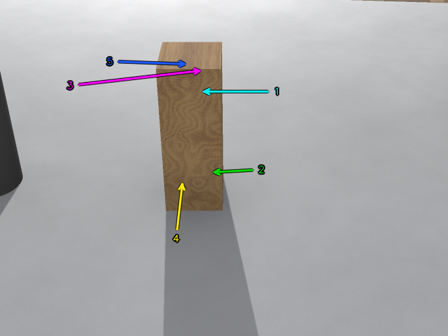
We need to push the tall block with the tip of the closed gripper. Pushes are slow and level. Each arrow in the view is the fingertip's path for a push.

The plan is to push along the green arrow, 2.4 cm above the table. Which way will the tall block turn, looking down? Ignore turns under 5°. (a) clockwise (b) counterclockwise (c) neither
a

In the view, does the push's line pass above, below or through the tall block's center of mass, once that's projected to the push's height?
Below it

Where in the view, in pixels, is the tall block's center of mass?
(193, 128)

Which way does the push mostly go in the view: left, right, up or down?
left

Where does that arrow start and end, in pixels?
From (252, 170) to (214, 172)
